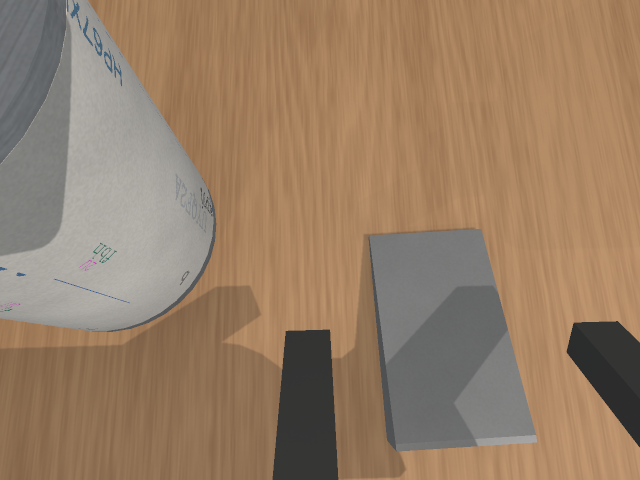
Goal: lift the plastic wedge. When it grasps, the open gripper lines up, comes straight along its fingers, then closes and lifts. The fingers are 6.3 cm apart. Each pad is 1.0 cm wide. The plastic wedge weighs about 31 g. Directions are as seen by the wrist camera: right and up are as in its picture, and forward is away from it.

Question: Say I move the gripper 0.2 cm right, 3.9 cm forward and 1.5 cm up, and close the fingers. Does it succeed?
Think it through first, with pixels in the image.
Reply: Open fingertips: (333, 275) and (514, 270)
Their height above the table: 0.6 cm
Way in: clear.
The fingers overlap it by 0.9 cm from their tips.
Width at the pads: 4.1 cm
Once gripped, the pads press on it about 5° from head-on.
Weight: about 31 g
Center of mass: (443, 354)
The pads can hold that.
Answer: Yes

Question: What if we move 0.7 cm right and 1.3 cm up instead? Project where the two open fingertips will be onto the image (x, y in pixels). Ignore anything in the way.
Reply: (356, 292) and (594, 285)
